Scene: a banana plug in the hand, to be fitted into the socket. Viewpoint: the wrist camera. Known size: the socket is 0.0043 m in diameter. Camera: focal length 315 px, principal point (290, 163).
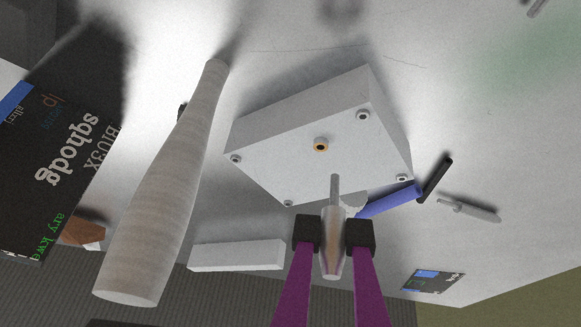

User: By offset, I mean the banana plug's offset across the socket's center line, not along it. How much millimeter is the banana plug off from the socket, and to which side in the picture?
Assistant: 8 mm to the right

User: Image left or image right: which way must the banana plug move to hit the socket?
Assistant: Image left

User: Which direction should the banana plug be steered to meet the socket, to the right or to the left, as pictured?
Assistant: It should be steered to the left.

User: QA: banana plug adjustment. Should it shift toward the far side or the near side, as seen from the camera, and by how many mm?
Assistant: Far side, 8 mm

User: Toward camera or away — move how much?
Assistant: 8 mm away from the camera.
